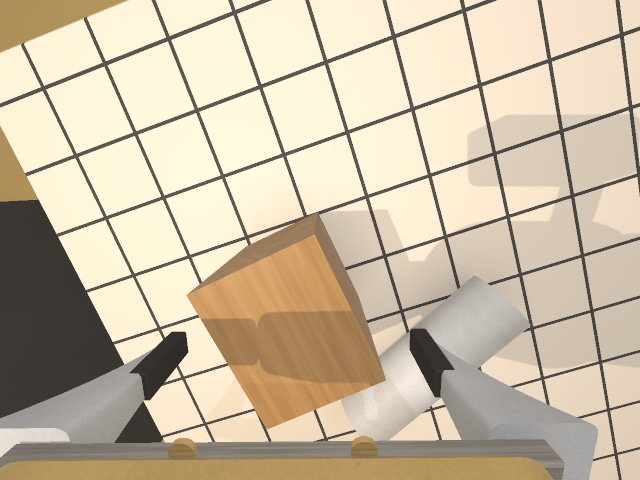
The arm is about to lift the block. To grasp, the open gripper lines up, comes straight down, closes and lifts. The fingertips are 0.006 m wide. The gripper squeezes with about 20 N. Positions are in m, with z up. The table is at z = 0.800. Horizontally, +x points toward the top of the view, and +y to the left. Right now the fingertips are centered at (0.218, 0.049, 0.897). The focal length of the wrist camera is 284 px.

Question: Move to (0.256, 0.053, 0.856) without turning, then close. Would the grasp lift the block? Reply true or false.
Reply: false

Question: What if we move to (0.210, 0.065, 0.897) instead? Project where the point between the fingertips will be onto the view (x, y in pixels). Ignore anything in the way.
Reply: (256, 361)

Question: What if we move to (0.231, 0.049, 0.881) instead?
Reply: (300, 293)

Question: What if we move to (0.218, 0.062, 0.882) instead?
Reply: (270, 321)

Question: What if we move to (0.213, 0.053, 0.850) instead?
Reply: (298, 303)

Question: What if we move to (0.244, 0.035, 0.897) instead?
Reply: (334, 274)

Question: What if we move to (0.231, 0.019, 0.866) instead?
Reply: (366, 282)

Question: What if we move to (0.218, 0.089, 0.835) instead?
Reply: (239, 284)

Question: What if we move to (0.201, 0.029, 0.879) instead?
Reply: (345, 355)
